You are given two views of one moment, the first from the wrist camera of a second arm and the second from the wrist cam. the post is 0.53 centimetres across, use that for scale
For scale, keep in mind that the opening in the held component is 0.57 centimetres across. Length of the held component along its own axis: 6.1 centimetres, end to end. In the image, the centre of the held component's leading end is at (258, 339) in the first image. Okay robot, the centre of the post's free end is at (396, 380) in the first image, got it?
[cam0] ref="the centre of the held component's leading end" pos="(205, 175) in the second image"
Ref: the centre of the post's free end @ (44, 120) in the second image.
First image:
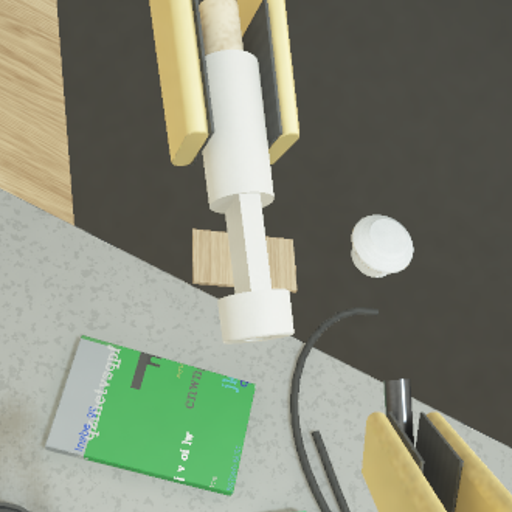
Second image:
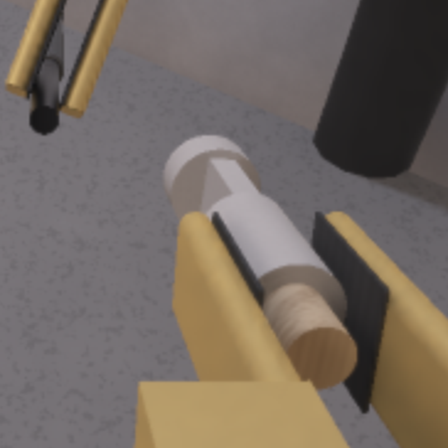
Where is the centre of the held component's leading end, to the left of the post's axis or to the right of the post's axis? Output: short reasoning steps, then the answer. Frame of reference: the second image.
Leading end at (205, 175), post at (44, 120)
Gap along the axis ≈ 10.3 mm
Pushed straight on, it lands at (196, 156)
Its miss has a component of 141.6 px to the right
Scale that way ≈ 5.75 px/mm
Offset = 141.6 / 5.75 = 24.6 mm
So: Right
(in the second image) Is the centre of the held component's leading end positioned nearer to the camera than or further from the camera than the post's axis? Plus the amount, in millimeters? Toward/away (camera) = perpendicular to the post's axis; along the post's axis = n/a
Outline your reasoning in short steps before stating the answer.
The second image: leading end at (205, 175), post at (44, 120)
The first image: leading end at (258, 339), post at (396, 380)
Let g be the gap along the axis, d the offset away from the second image's camera, and s the offset to the right in the second image
s ≈ 24.6 mm
In the second image it looks 8.0 mm out along the axis: 0.27 g + 0.92 d - 0.27 s = 8.0
In the first image it looks 10.4 mm out along the axis: 1.0 g - 0.01 d + 0.01 s = 10.4
Solving: g = 10.3 mm, d = 12.9 mm
So: Further, 12.9 mm
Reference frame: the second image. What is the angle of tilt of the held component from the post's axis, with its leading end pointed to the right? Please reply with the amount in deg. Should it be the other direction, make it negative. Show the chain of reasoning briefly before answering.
Leading end at (205, 175)
50 mm back along its center line: (291, 311)
If it were straight, that would be at (268, 317)
The difference has a component of 23.3 px to the right
At about 8.85 px/mm, that's 23.3 / 8.85 = 2.6 mm
Its rear end leans asin(2.6 / 50) = 3° that way, so its leading end points to the left
So: -3
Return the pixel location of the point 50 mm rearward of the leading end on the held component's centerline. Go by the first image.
(225, 71)
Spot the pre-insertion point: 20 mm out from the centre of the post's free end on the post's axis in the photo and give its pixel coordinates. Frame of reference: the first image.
(390, 280)
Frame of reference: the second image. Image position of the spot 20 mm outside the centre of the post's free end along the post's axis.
(42, 155)
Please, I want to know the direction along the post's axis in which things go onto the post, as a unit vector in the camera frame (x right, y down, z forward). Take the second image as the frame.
[0.05, -0.41, 0.91]
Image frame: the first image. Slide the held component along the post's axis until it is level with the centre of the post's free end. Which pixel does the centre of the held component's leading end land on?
(262, 391)
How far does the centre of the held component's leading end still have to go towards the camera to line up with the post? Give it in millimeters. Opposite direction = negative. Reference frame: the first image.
-7.3
